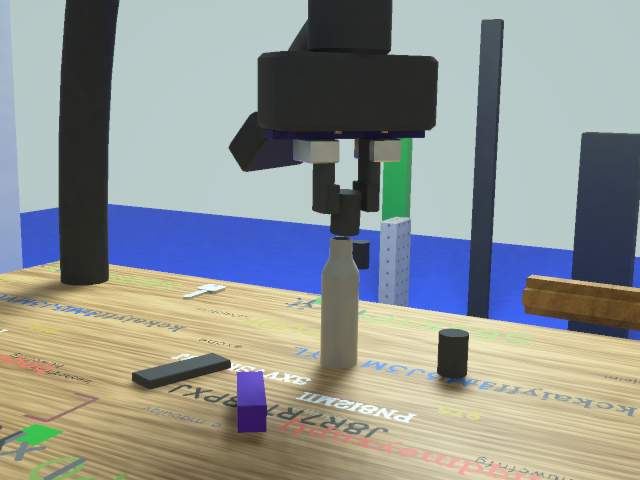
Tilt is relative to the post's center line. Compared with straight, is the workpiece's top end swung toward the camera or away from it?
The top end is swung toward the camera.
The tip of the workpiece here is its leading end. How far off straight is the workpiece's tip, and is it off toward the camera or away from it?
3.9°, away from the camera
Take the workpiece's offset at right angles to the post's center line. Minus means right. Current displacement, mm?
-2 mm
